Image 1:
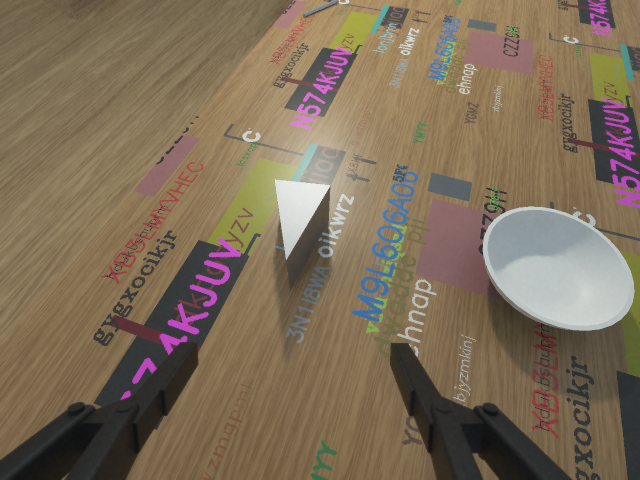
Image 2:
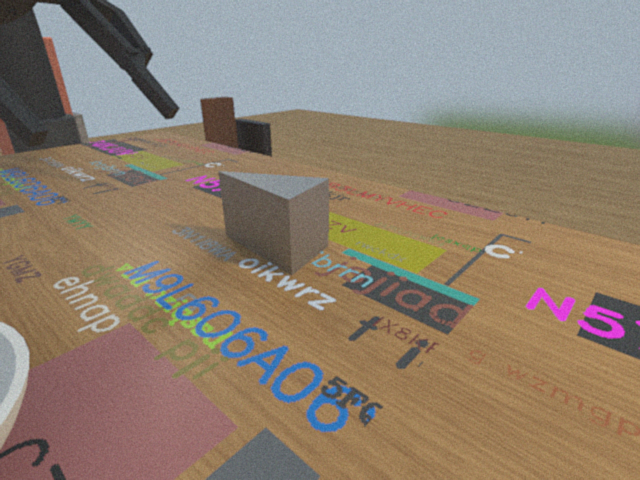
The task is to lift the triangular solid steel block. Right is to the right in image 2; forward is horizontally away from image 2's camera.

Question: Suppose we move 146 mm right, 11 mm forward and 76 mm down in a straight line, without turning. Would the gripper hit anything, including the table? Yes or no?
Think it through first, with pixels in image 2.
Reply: Path of the gripper's tip: (117, 124) to (353, 230)
Height above the table: 67 mm to -10 mm
After 104 mm, a finger hits the triangular solid steel block at (243, 213).
Answer: Yes
